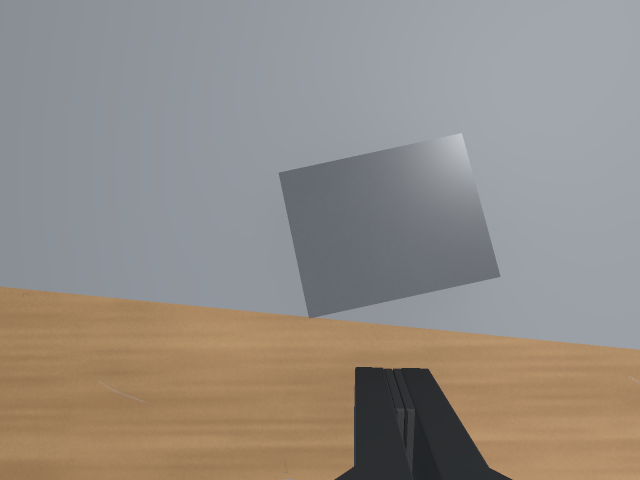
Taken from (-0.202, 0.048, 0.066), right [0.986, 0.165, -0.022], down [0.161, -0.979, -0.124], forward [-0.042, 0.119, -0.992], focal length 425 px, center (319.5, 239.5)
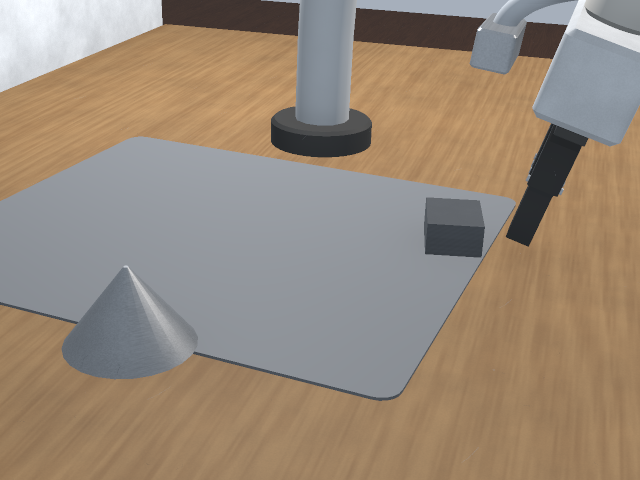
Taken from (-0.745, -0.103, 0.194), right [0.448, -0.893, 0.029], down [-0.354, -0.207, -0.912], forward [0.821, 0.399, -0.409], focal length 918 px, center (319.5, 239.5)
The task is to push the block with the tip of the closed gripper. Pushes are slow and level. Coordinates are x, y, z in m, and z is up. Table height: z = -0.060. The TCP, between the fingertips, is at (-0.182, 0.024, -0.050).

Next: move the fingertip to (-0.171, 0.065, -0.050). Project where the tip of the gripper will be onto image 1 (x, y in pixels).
(451, 247)

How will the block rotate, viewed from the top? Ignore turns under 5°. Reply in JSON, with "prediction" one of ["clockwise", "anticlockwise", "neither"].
{"prediction": "anticlockwise"}

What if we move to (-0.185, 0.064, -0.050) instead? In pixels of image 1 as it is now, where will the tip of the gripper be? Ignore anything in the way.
(401, 244)

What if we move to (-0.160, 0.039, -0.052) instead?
(479, 352)
